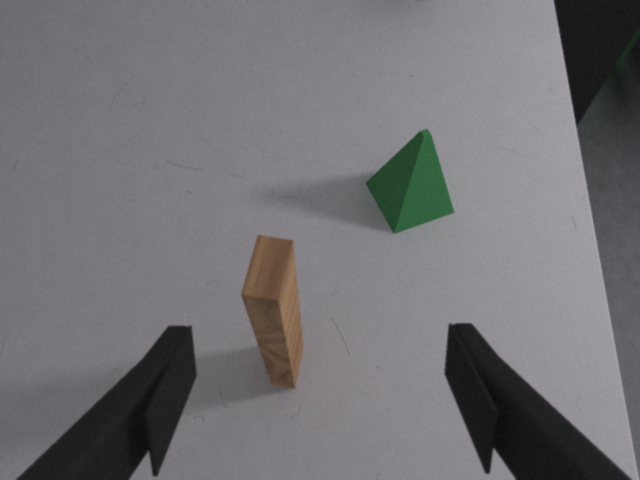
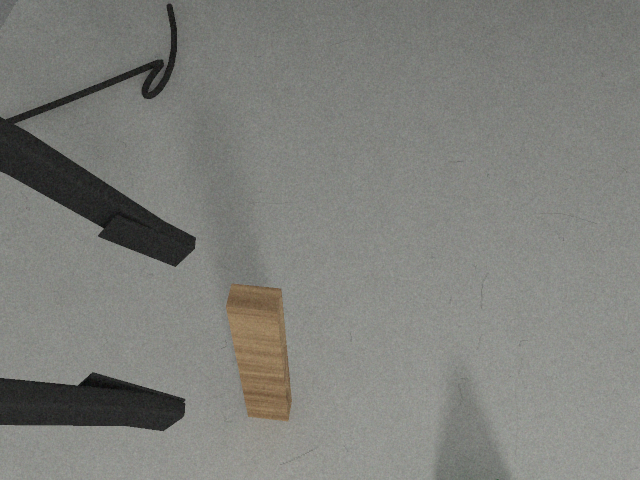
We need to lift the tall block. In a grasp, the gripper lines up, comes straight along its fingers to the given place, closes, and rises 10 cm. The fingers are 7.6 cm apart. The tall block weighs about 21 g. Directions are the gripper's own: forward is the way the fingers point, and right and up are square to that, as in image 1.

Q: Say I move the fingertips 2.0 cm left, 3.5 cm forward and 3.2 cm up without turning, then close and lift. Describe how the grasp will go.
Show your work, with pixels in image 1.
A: Open fingertips: (151, 217) and (370, 215)
Their height above the table: 12.4 cm
Way in: clear.
Between the pads: nothing. They close 0.2 cm to the side of it.
Answer: The fingers miss it, and close on air.
